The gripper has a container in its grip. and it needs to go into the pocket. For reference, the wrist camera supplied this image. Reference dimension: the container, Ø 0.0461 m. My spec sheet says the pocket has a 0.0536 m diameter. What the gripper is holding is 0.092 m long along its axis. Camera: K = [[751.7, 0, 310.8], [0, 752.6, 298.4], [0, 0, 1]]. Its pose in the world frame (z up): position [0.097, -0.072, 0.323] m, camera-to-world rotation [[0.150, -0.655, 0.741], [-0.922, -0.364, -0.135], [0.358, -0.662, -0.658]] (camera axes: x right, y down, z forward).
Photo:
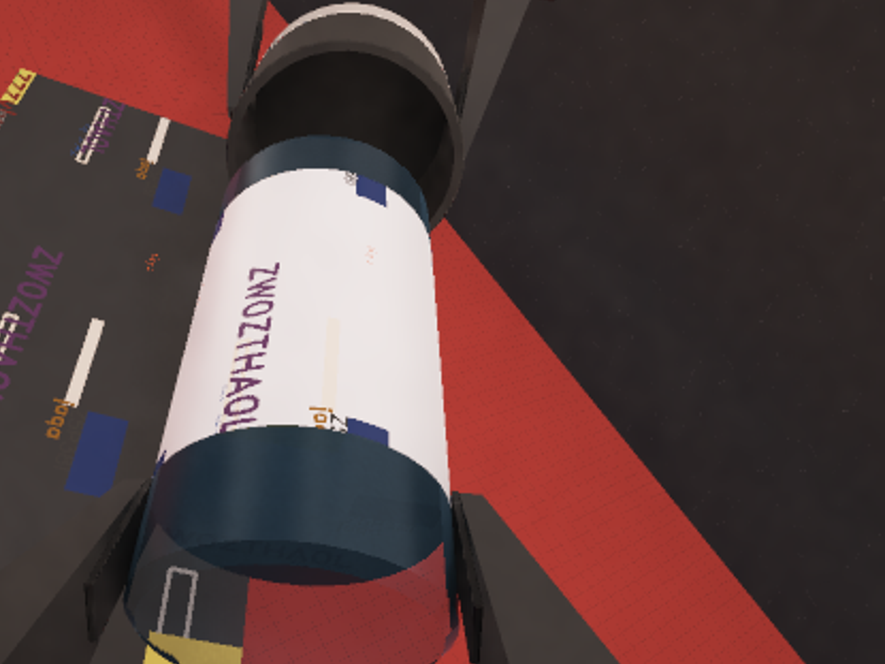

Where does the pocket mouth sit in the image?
[343, 162]
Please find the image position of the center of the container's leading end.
[324, 220]
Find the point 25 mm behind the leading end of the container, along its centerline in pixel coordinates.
[317, 297]
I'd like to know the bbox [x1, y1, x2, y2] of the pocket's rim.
[235, 51, 453, 258]
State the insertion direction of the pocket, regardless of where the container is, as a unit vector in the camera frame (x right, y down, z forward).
[0.08, -0.51, 0.86]
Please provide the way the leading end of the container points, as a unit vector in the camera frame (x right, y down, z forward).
[0.07, -0.69, 0.72]
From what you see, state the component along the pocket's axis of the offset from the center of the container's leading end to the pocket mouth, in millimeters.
22.1
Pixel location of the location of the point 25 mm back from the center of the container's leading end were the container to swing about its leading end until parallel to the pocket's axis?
[316, 274]
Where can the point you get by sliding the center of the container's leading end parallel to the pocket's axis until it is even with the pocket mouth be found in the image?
[330, 183]
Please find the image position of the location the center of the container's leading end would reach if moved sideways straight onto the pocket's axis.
[339, 198]
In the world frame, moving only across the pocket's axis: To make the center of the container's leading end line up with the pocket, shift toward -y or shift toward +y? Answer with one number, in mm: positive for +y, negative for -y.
-1.0
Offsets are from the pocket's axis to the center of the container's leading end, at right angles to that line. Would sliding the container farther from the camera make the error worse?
Yes
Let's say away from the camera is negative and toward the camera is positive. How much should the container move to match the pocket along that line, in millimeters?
+5.7 mm
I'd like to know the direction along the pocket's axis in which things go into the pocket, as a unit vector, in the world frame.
[0.98, 0.00, -0.20]
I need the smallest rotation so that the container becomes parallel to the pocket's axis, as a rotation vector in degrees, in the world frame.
[-1, 12, -5]
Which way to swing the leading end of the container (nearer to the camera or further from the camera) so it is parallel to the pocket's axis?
Further
